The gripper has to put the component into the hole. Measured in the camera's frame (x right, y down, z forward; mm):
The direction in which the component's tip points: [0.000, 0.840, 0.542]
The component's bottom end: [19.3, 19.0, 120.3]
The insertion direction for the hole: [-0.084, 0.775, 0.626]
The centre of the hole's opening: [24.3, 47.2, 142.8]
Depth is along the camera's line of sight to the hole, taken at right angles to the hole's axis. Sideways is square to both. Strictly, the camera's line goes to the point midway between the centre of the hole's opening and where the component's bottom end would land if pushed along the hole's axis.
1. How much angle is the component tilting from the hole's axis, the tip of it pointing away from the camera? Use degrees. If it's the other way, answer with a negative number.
-4.0
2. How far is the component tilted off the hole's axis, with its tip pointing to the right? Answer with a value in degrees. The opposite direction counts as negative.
6.7
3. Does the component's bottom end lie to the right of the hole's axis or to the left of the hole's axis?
Left
